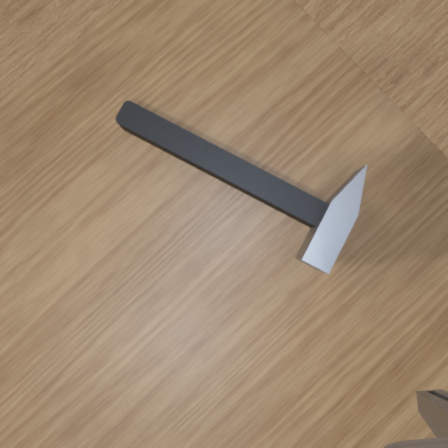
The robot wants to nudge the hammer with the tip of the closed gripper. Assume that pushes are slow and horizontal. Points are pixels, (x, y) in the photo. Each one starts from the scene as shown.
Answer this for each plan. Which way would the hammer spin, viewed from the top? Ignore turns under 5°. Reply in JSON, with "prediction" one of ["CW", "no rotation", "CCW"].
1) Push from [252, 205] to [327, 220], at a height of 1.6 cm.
{"prediction": "CW"}
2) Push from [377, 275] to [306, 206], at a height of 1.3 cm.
{"prediction": "no rotation"}
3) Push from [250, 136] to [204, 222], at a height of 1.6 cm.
{"prediction": "CCW"}
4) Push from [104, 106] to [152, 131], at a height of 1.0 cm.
{"prediction": "no rotation"}
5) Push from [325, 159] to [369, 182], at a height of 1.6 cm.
{"prediction": "CW"}
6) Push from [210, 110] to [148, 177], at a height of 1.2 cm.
{"prediction": "CCW"}
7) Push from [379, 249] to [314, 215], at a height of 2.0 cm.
{"prediction": "no rotation"}
